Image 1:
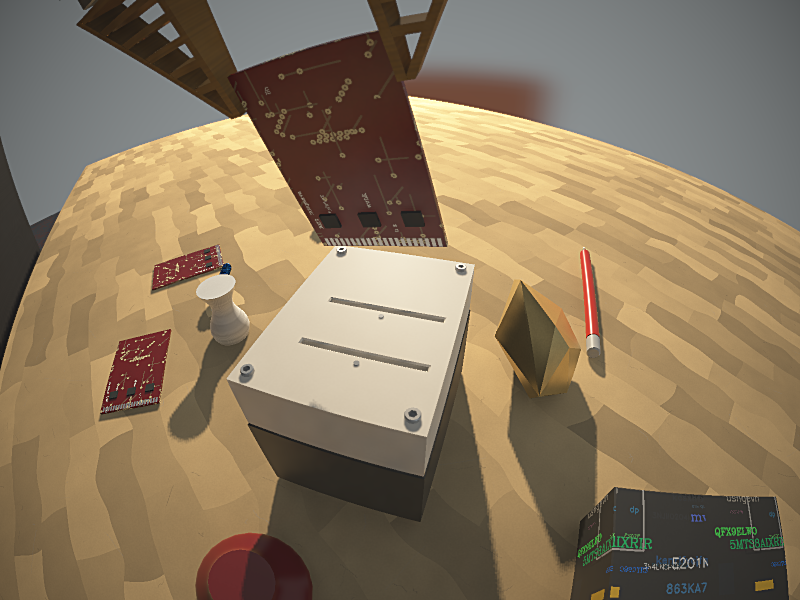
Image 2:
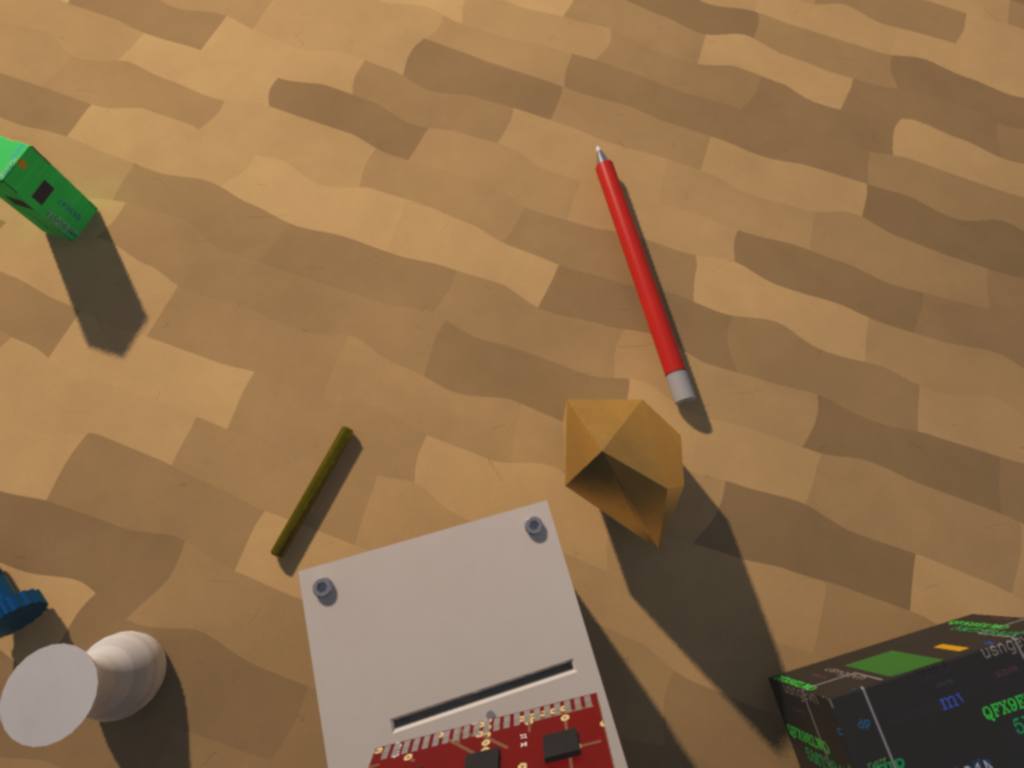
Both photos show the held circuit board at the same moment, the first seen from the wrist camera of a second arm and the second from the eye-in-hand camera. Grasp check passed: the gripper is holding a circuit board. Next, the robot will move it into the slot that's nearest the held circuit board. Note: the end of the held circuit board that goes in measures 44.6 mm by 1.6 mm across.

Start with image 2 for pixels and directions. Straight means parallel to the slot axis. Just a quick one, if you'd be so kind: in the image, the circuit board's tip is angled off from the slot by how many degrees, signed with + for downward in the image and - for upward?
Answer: -21°
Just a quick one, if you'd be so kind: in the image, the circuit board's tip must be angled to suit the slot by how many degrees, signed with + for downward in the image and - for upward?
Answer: +21°
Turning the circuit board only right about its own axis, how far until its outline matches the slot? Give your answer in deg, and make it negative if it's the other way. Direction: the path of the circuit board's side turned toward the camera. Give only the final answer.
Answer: -1
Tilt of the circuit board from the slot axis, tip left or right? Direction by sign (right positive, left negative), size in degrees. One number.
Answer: 3
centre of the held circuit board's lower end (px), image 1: [382, 244]
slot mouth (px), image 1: [384, 309]
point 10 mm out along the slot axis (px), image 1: [383, 287]
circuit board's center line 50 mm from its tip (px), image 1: [323, 112]
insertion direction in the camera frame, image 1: [0.01, 0.79, 0.61]
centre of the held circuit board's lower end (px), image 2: [486, 723]
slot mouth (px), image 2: [485, 694]
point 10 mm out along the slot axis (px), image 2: [485, 703]
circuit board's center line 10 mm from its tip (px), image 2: [483, 760]
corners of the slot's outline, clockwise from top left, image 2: [392, 720], [571, 661], [574, 670], [394, 730]
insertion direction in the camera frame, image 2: [-0.05, 0.33, 0.94]
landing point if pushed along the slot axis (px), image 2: [486, 695]
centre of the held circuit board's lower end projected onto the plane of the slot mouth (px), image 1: [385, 309]
